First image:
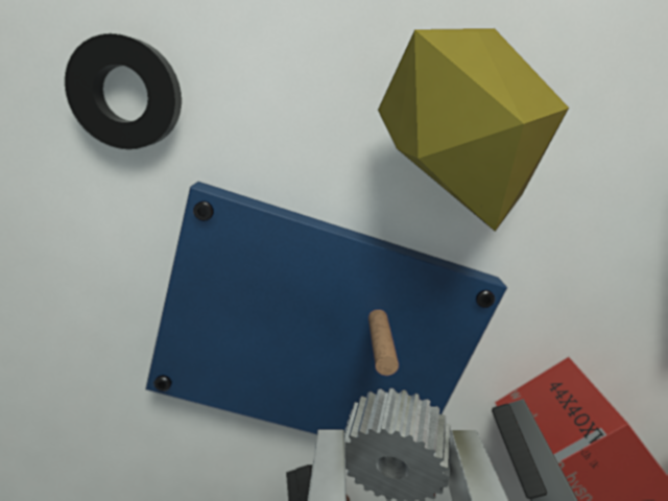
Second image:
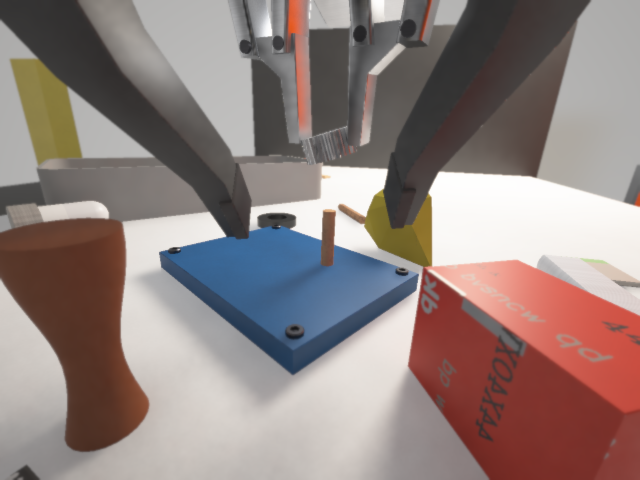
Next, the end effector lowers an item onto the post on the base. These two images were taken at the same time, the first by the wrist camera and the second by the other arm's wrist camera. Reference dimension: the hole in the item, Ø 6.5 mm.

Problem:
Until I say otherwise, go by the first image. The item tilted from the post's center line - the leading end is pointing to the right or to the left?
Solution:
right
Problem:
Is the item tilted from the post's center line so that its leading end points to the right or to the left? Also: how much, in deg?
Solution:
right, 17°
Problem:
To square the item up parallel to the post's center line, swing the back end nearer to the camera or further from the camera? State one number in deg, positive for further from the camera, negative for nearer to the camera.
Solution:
-5
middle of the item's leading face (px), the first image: (399, 426)
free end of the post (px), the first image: (387, 365)
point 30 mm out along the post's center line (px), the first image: (404, 456)
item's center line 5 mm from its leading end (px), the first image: (396, 446)
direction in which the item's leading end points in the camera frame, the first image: [0.27, -0.46, 0.84]
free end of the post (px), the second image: (329, 210)
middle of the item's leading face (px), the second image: (332, 157)
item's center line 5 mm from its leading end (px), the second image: (328, 145)
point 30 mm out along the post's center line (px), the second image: (332, 138)
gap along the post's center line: 23 mm
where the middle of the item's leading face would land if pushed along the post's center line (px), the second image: (329, 210)
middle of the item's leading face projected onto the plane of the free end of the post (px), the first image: (387, 363)
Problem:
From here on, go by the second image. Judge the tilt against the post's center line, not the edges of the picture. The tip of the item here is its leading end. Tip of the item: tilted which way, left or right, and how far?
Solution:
18° to the right
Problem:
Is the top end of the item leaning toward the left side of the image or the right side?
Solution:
Left side
